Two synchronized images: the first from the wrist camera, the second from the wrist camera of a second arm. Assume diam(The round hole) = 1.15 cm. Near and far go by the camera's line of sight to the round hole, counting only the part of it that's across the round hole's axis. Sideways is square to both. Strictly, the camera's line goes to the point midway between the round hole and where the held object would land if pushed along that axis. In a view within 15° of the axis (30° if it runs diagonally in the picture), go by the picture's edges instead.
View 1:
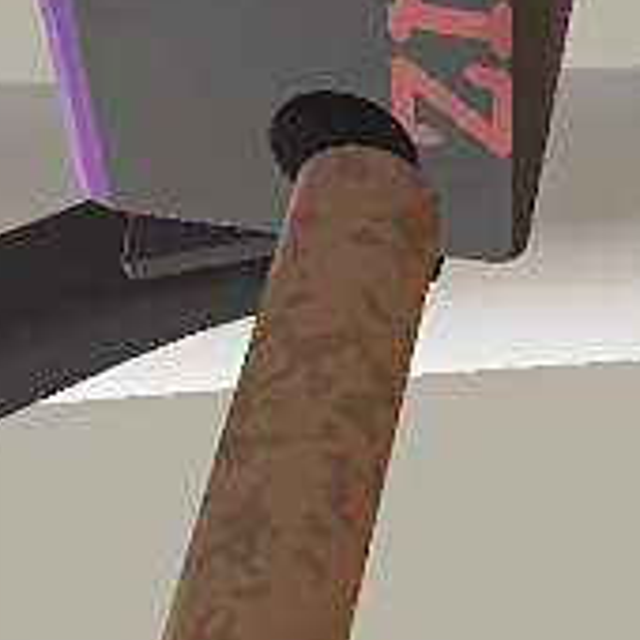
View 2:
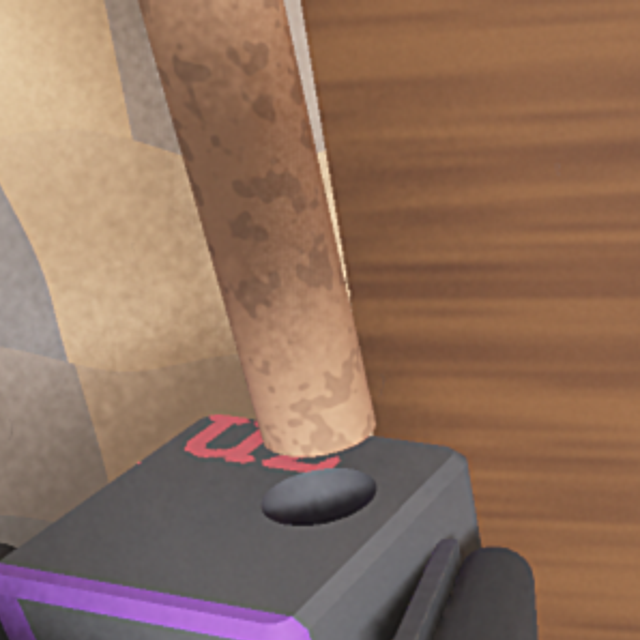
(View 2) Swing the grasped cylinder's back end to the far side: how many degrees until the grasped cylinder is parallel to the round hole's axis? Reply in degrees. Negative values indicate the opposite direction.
0
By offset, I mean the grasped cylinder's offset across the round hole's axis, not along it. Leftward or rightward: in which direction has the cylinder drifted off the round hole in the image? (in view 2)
Rightward
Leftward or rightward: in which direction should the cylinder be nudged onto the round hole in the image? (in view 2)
Leftward
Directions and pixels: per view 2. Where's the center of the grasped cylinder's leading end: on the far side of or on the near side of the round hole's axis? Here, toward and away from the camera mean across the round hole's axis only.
Far side
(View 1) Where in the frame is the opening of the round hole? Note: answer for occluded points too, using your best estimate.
(344, 151)
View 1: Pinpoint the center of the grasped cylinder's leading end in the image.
(370, 204)
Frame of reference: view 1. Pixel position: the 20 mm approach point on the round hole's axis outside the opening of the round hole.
(296, 325)
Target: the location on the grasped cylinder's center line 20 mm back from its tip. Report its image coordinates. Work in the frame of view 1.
(323, 385)
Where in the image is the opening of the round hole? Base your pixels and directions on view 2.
(319, 496)
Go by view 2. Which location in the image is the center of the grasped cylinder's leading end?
(319, 429)
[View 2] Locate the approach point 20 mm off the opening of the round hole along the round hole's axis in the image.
(271, 311)
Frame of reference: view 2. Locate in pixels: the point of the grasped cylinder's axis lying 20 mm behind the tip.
(271, 236)
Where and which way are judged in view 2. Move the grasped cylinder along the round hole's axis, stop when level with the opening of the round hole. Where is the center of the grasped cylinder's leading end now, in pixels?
(332, 481)
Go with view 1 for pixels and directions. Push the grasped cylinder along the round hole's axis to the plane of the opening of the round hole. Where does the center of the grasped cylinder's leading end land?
(383, 154)
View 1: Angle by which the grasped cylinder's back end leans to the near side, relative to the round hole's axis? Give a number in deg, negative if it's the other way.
0
